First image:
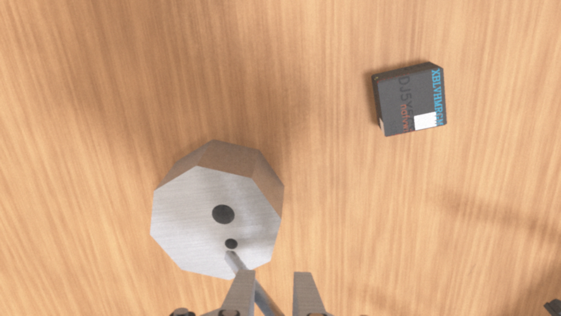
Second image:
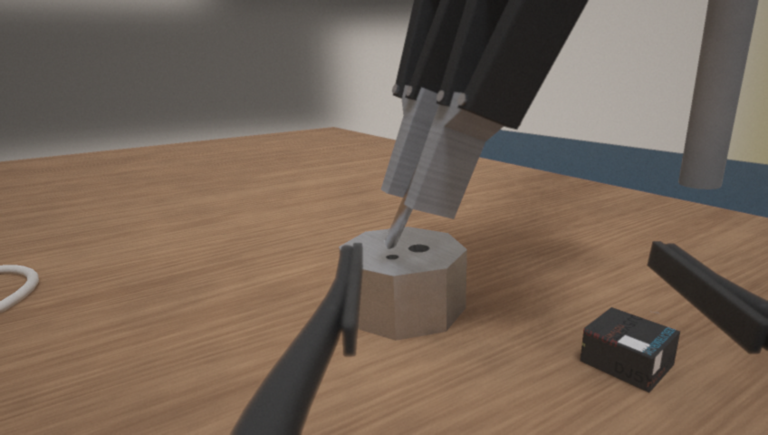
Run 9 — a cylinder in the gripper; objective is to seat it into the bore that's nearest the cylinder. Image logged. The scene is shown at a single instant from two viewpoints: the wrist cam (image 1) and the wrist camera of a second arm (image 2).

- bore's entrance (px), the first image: (231, 243)
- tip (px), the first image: (227, 252)
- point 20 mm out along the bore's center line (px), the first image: (223, 269)
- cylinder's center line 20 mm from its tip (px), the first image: (243, 274)
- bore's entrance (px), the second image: (392, 257)
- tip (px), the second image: (388, 247)
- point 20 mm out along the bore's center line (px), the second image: (391, 221)
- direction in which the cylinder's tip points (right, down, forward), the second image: [-0.26, 0.65, 0.72]
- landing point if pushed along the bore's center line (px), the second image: (388, 256)
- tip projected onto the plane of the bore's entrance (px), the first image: (229, 246)
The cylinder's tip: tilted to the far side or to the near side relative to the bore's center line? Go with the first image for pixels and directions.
far side
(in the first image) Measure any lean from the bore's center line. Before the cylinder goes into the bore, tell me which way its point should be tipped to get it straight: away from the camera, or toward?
Toward
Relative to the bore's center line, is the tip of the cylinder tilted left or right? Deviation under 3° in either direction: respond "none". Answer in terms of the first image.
left
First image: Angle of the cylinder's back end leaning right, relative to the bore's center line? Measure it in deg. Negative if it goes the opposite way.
+32
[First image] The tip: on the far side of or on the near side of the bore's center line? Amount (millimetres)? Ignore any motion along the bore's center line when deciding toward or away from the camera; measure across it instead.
1.7 mm to the far side
